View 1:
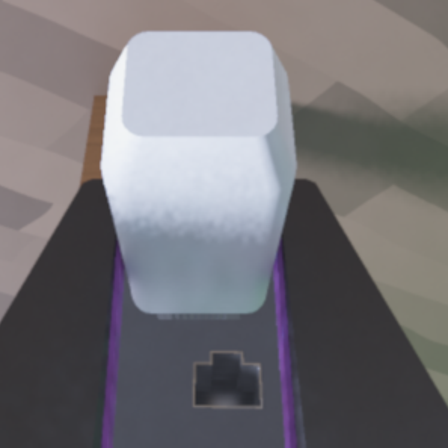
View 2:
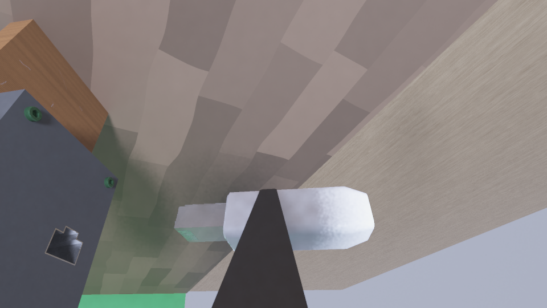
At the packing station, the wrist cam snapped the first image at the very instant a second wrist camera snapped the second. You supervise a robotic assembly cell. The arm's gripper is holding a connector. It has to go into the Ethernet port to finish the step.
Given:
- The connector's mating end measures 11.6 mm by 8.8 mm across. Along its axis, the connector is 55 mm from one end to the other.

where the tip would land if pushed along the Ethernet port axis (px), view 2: [49, 246]
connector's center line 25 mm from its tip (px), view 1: [199, 227]
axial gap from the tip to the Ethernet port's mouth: 41.6 mm
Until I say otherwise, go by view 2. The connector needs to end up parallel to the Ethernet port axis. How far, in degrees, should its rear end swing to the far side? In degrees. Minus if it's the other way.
+3.6
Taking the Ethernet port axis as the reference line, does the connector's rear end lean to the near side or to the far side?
near side
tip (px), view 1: [199, 296]
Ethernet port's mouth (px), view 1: [227, 385]
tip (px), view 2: [183, 225]
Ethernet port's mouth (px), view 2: [65, 247]
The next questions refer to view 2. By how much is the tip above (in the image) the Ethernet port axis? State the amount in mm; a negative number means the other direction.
+1.0
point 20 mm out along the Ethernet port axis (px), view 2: [125, 237]
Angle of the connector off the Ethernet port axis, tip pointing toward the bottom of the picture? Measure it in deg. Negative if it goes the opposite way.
-6.2
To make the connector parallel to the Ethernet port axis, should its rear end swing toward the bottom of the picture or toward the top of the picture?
up
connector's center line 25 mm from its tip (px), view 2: [264, 221]
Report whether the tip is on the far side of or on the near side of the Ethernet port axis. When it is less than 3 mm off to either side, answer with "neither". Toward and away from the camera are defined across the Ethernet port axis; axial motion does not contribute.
near side
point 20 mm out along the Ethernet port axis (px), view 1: [232, 343]
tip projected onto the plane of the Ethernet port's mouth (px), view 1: [197, 394]
